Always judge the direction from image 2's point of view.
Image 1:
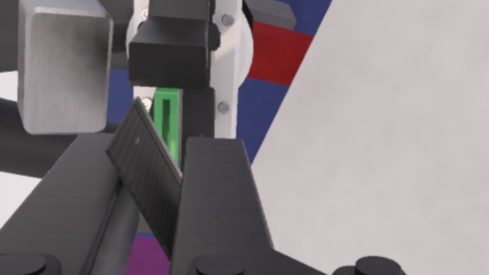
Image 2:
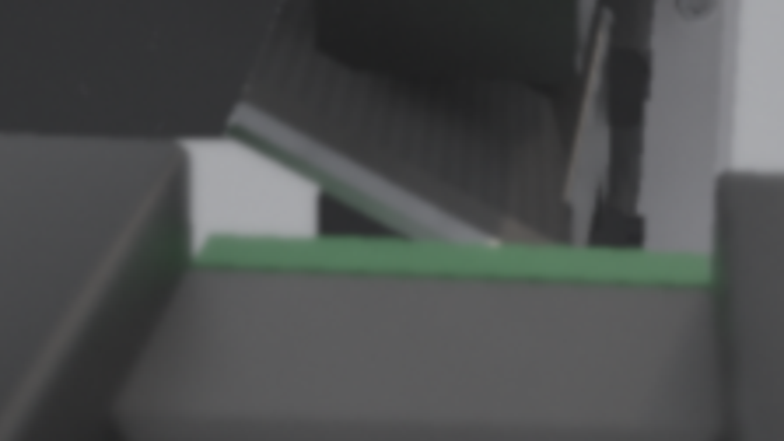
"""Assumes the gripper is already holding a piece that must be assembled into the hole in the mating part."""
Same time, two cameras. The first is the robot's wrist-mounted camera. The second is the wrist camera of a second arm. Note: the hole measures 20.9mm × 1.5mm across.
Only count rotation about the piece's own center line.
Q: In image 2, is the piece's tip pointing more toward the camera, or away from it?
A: toward
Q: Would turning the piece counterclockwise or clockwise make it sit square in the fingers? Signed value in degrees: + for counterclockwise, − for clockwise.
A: 29
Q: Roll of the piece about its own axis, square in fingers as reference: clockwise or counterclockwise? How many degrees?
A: 29° clockwise
